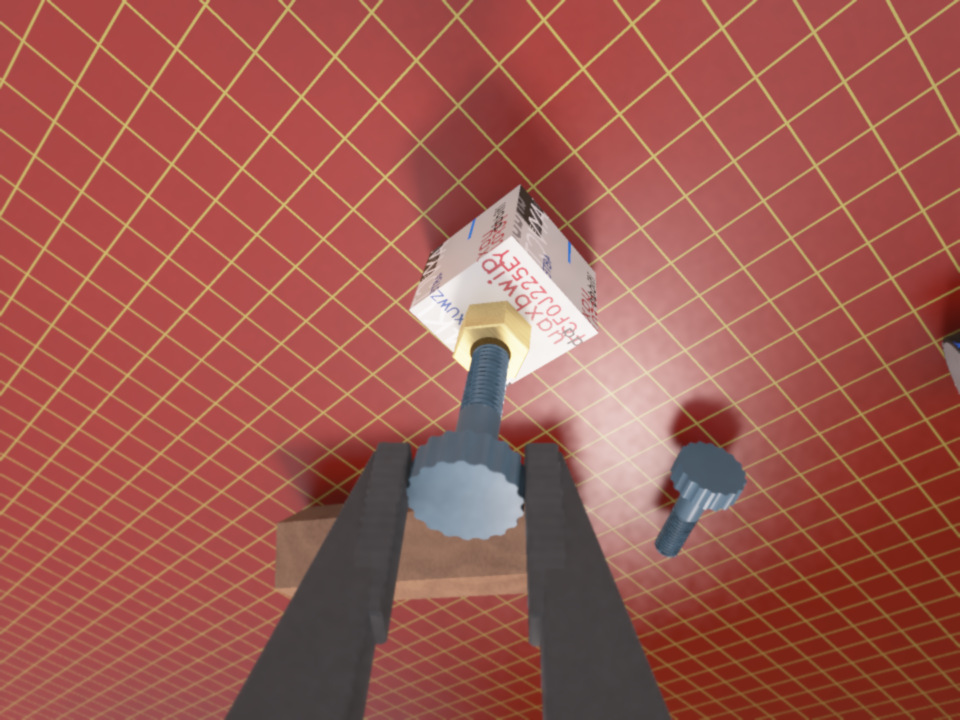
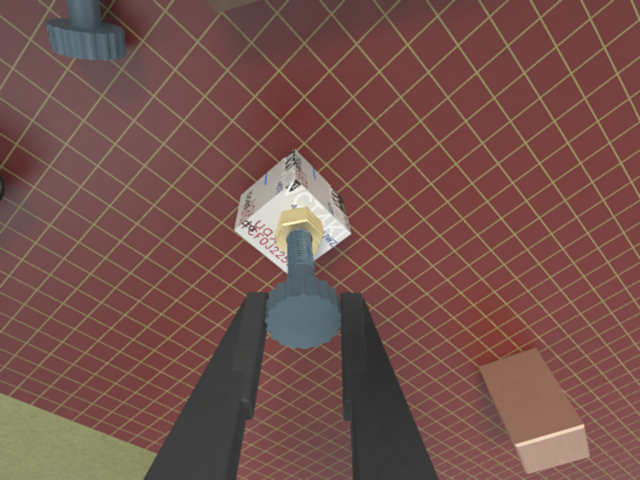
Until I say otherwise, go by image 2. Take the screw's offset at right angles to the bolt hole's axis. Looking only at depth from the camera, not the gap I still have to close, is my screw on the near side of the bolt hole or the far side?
It's on the near side.
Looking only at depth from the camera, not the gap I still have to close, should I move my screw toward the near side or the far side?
Toward the far side.
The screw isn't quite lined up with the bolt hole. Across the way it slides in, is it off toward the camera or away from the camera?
toward
